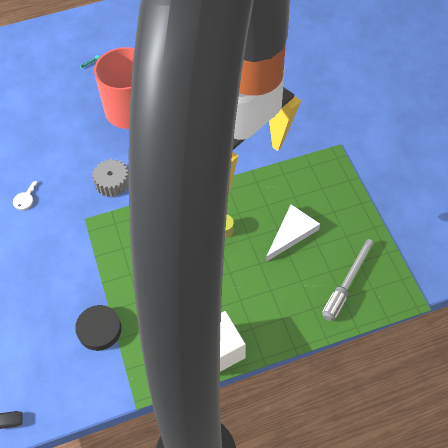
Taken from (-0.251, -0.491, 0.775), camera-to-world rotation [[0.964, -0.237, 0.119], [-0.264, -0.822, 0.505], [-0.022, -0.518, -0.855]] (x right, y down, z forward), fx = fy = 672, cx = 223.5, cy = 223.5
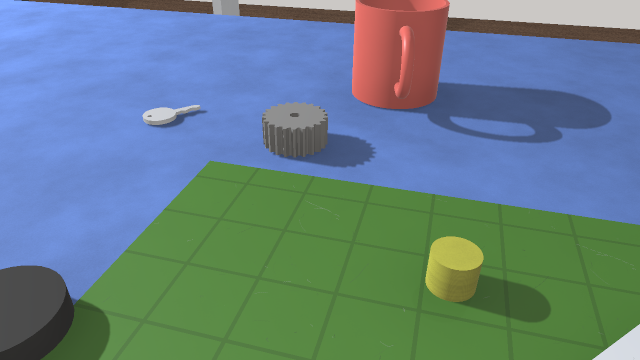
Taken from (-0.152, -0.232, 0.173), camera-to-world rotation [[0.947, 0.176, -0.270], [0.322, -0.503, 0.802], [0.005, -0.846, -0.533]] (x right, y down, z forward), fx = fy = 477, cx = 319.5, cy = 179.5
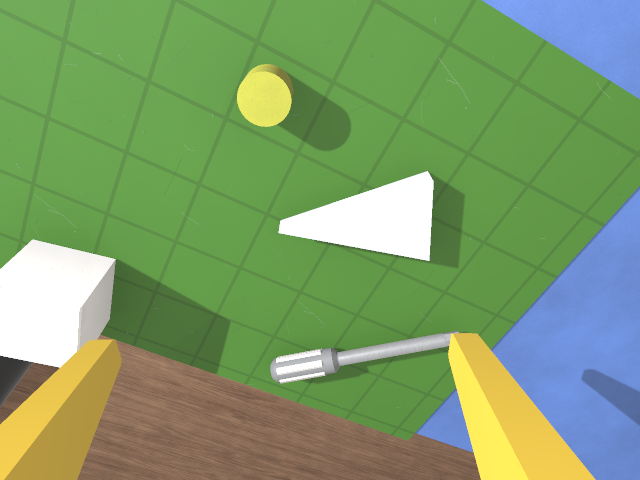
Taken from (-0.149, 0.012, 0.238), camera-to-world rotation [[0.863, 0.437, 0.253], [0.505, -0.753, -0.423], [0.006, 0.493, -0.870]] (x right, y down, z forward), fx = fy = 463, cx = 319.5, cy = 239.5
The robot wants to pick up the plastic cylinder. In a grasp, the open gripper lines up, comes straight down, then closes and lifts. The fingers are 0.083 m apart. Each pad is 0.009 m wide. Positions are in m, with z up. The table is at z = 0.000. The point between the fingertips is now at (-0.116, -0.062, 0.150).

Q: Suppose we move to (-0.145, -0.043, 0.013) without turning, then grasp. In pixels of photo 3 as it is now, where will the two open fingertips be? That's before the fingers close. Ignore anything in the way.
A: (178, 98) and (353, 95)

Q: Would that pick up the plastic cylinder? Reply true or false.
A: true
